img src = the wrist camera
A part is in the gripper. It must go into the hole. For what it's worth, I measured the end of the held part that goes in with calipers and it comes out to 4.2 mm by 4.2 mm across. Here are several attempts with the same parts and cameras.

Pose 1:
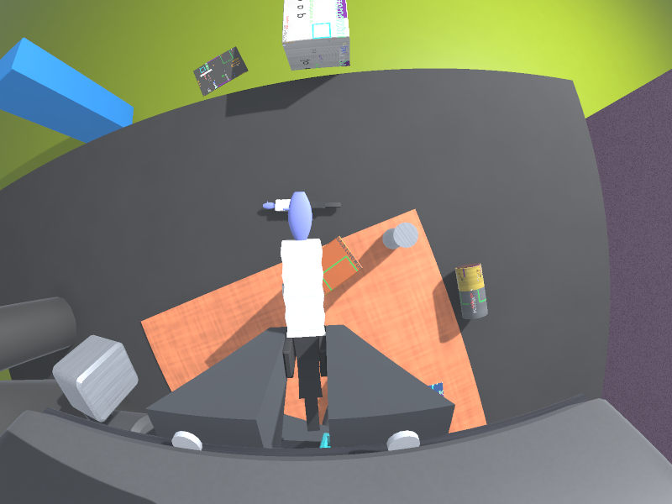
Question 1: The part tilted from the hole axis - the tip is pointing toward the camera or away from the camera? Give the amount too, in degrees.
toward, 7 deg
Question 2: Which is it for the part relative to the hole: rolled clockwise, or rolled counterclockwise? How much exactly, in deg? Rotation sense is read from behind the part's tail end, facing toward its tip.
counterclockwise, 16 deg
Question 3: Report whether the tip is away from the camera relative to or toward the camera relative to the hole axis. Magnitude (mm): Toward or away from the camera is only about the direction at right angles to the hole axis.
away, 1.1 mm
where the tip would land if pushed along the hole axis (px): (315, 440)
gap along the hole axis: 7.2 mm

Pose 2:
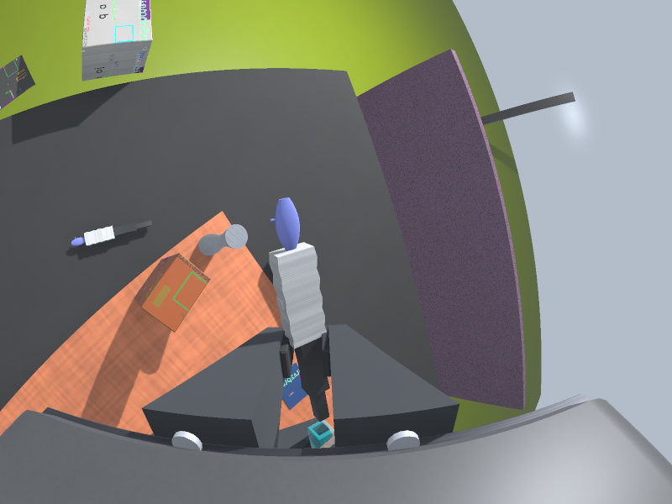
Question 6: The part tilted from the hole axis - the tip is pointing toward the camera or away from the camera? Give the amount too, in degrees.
away, 1 deg
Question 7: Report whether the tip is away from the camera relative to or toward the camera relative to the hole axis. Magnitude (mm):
toward, 0.7 mm
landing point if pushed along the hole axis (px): (323, 429)
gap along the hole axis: 8.2 mm

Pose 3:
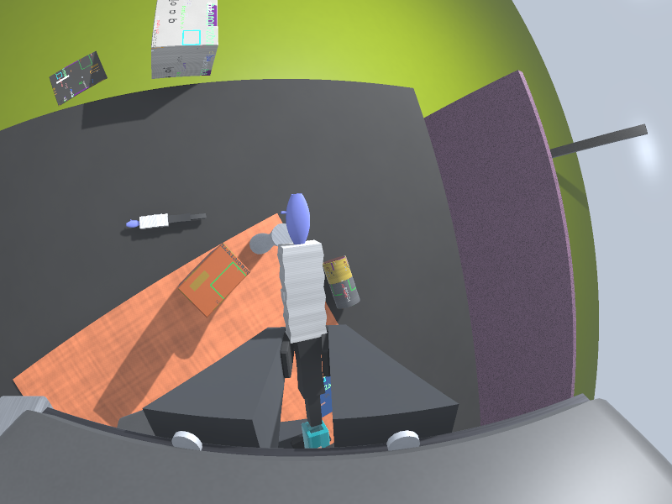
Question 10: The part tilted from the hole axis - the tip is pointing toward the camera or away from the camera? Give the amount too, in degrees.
0 deg
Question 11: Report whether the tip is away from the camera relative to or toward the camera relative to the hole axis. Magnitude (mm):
away, 0.2 mm
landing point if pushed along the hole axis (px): (315, 426)
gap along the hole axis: 2.3 mm

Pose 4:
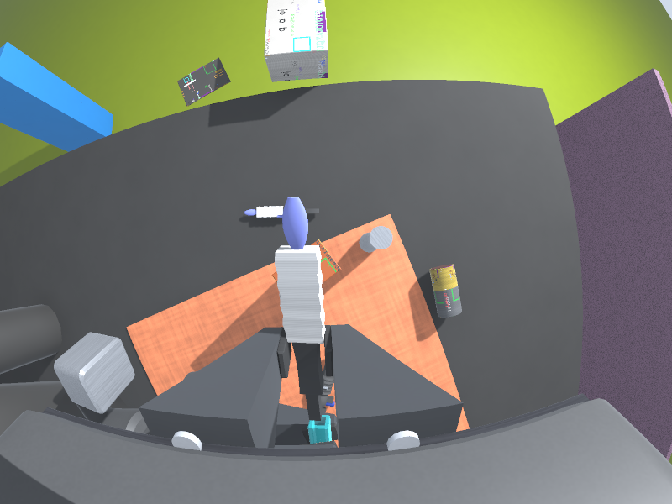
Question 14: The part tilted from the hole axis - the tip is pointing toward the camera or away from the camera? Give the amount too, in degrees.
away, 6 deg
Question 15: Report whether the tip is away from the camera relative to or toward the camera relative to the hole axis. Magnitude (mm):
toward, 5.1 mm
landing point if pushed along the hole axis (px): (317, 430)
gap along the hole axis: 7.6 mm

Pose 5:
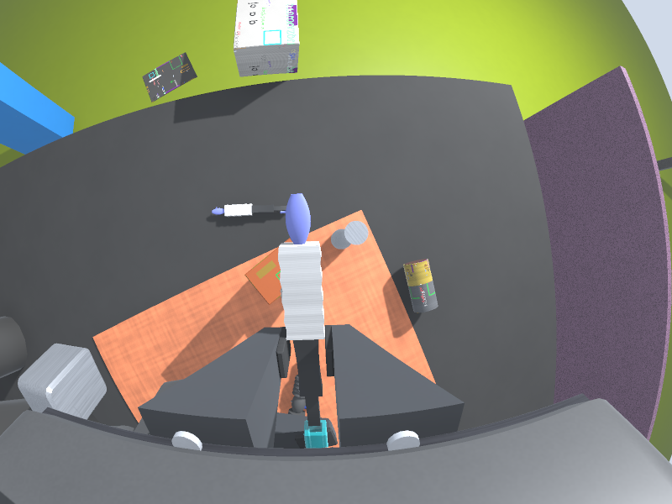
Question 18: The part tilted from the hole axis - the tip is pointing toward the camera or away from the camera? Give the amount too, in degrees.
0 deg
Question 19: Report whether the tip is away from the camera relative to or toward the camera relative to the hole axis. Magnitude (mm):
0.0 mm
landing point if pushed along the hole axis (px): (315, 427)
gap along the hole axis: 2.6 mm

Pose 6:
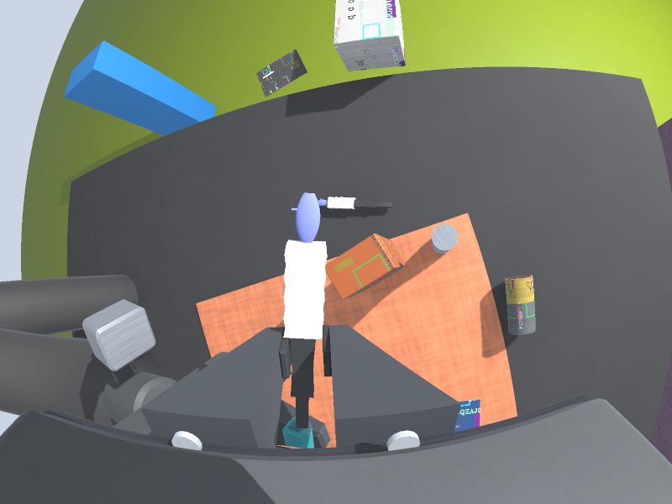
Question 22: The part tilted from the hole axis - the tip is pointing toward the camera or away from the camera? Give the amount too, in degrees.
toward, 2 deg
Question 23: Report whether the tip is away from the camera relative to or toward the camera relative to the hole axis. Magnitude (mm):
toward, 1.8 mm
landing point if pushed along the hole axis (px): (302, 429)
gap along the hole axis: 2.4 mm

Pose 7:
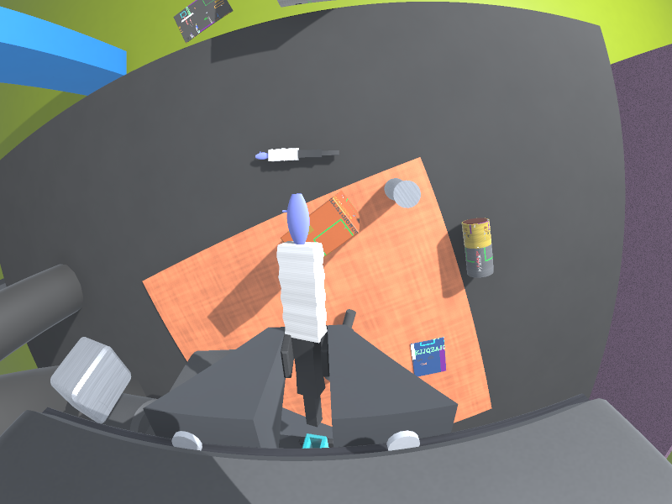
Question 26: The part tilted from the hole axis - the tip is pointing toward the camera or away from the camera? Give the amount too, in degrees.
toward, 14 deg
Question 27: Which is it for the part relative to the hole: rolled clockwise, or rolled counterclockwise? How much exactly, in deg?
clockwise, 11 deg
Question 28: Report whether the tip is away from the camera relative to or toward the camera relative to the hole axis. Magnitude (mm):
away, 4.2 mm
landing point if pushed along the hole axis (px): (317, 432)
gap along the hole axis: 8.6 mm

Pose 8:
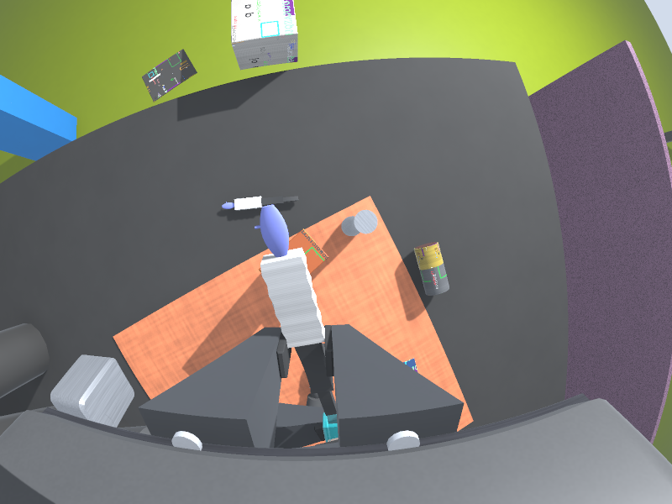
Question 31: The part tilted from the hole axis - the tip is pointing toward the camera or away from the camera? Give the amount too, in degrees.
away, 6 deg
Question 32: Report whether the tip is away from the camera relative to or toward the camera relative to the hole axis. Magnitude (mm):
toward, 1.7 mm
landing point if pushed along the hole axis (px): (333, 422)
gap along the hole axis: 6.6 mm
